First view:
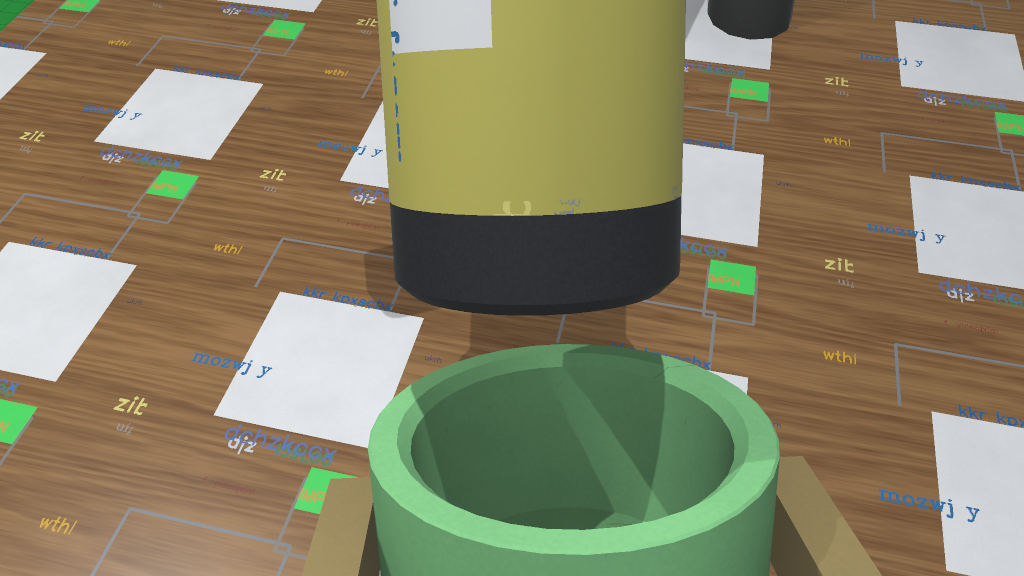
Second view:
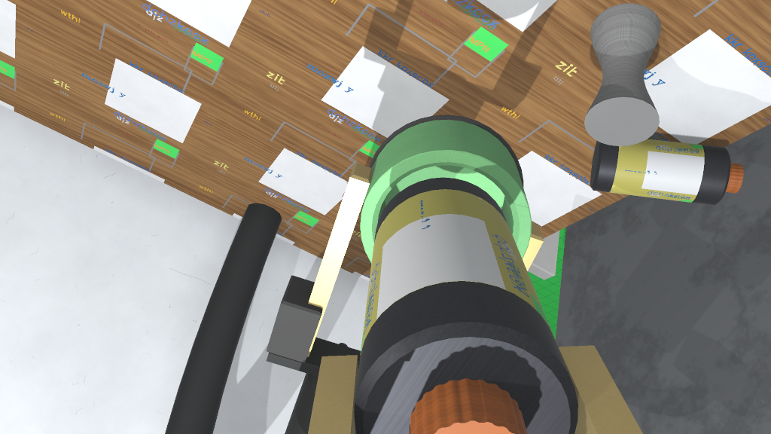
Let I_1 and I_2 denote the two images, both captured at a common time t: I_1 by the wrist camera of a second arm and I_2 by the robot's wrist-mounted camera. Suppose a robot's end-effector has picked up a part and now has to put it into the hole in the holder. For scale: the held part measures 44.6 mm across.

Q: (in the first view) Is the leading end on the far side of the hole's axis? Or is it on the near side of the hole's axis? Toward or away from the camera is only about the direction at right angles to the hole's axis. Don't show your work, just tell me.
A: Far side
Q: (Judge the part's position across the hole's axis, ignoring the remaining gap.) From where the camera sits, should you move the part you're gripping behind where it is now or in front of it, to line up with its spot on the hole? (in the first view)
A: In front
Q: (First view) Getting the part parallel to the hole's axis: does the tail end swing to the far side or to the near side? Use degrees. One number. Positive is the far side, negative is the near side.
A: -6.1
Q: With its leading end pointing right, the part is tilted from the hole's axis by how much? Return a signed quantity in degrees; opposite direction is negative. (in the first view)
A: 0.1
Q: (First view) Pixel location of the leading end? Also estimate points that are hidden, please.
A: (536, 281)
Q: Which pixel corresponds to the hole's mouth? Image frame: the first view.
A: (570, 423)
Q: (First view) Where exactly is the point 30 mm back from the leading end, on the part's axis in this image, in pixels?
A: (532, 87)
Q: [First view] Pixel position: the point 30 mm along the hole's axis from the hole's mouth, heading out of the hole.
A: (569, 243)
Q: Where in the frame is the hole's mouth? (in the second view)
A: (445, 230)
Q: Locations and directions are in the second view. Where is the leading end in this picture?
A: (441, 238)
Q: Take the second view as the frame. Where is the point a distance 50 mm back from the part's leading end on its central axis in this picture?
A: (451, 314)
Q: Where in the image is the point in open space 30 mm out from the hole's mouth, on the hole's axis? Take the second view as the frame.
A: (446, 273)
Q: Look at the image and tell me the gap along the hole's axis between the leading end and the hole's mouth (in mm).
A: 22 mm
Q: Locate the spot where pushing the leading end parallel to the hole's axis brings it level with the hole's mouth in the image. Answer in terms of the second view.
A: (440, 210)
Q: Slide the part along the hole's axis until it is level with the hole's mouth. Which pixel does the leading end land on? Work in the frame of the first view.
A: (539, 403)
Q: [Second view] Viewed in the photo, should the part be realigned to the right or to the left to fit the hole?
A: Right
